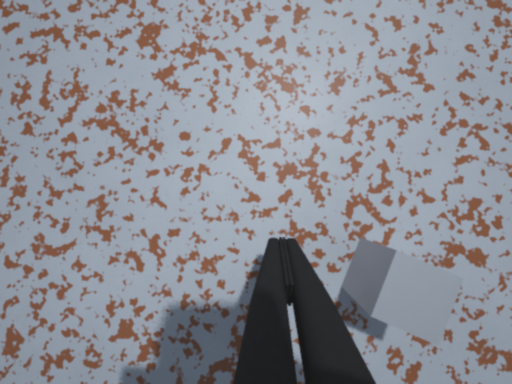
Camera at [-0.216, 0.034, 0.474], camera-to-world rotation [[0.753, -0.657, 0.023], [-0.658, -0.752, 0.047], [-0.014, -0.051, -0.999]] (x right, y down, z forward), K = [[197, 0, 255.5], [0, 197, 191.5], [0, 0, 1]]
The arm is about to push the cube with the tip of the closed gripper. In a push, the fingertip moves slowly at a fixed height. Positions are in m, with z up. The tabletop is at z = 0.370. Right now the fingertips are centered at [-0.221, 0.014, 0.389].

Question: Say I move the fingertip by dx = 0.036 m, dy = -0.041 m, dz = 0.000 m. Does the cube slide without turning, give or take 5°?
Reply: No

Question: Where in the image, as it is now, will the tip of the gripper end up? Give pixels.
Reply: [410, 264]

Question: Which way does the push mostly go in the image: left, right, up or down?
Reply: right

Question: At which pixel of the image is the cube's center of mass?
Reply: [393, 282]
